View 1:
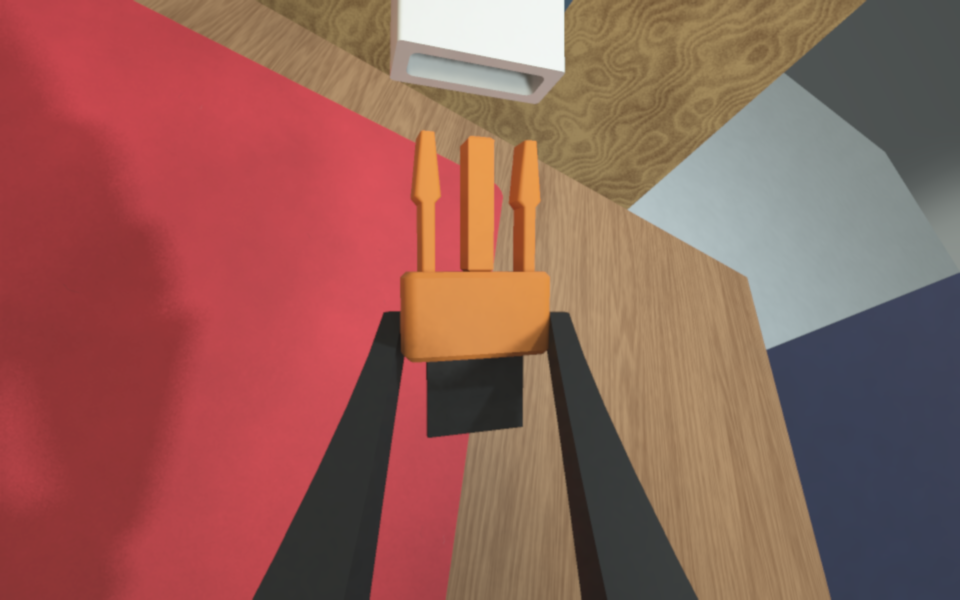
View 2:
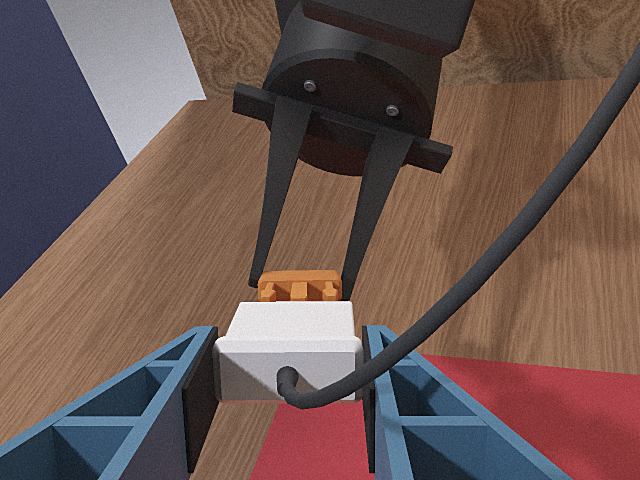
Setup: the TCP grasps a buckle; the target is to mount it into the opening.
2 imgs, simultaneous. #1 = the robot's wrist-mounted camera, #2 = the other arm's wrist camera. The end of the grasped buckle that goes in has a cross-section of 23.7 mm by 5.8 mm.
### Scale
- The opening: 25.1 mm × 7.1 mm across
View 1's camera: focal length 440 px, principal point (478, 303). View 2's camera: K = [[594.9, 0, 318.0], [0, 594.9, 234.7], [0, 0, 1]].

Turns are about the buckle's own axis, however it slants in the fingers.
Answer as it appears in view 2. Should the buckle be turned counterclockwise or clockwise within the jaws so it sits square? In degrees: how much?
17 deg clockwise
